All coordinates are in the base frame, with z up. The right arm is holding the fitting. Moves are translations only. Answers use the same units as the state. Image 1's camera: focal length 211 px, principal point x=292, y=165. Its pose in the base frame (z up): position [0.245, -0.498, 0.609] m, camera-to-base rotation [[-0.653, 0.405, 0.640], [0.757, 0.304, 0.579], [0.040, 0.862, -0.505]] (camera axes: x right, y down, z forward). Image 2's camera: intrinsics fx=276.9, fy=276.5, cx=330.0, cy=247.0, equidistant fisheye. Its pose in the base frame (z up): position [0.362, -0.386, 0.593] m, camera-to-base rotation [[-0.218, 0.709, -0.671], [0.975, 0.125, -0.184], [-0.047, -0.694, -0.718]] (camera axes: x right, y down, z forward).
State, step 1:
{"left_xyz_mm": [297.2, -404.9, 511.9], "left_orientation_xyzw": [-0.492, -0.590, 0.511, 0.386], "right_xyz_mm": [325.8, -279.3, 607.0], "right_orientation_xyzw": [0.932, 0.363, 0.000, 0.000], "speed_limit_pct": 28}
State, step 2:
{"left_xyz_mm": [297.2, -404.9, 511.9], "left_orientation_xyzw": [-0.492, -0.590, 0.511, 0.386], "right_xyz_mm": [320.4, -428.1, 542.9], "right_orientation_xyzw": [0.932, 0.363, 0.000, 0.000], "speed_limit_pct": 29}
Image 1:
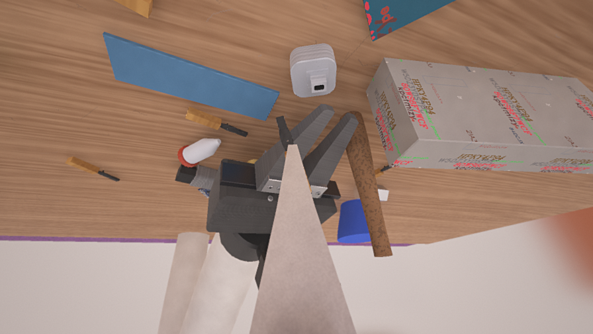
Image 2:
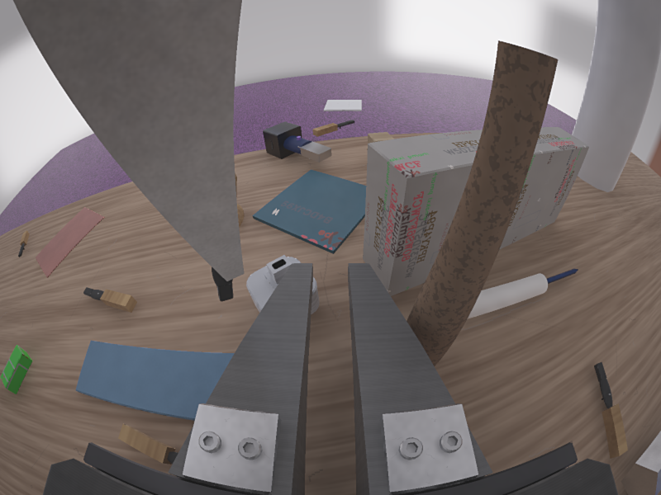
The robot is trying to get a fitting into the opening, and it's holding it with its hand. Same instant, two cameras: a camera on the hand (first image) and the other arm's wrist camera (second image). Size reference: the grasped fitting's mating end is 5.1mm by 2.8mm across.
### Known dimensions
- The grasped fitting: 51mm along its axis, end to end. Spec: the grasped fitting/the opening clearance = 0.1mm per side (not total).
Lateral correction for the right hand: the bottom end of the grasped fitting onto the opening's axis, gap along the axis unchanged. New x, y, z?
[294.3, -418.9, 542.9]
